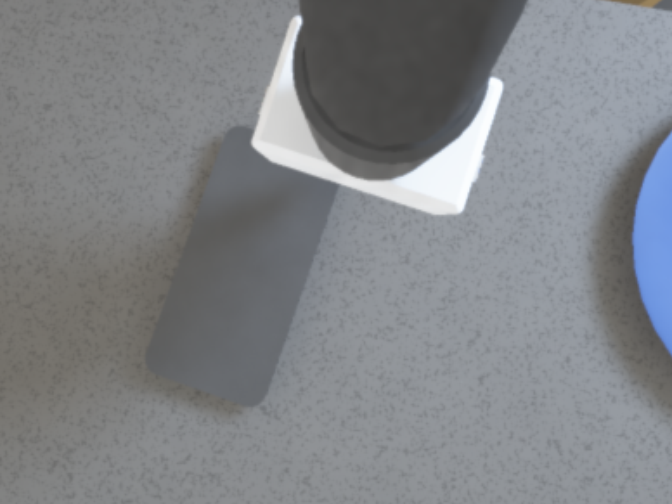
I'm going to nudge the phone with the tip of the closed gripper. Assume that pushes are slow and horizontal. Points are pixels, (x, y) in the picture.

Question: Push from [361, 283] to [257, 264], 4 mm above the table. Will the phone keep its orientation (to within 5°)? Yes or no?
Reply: Yes
